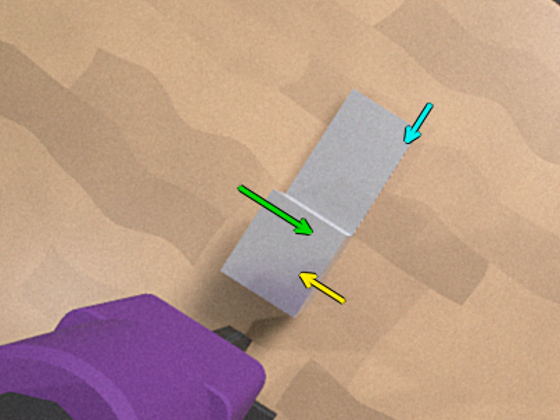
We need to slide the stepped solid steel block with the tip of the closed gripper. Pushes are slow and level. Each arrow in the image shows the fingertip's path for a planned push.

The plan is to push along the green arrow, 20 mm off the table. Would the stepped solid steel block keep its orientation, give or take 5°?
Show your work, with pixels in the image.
The push goes from (240, 188) to (309, 231).
In the image, it goes mostly right.
The center of mass is at (306, 229).
The push's line passes through the center of mass.
Pushing right, through the center of mass, slides it with almost no turn.
Answer: Yes
